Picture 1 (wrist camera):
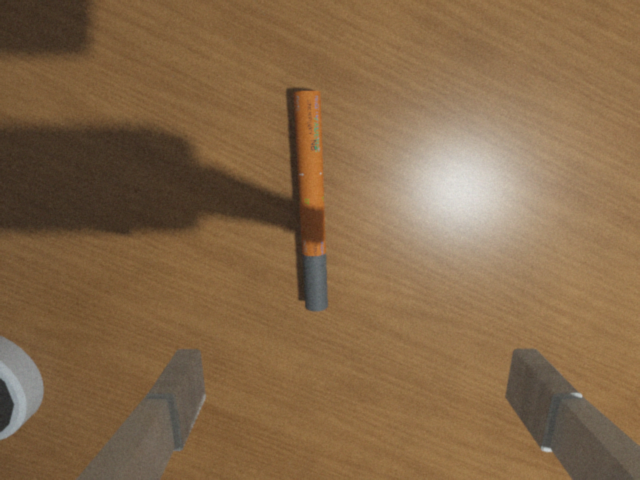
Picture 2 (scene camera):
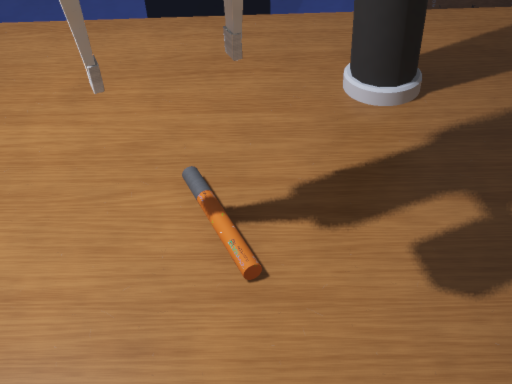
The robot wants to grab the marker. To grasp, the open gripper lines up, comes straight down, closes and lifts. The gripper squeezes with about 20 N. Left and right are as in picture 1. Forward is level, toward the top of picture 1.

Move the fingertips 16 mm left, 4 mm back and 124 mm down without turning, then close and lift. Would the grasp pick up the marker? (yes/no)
no

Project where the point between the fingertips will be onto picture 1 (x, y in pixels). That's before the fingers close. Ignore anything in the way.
(314, 256)

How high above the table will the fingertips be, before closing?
15 mm
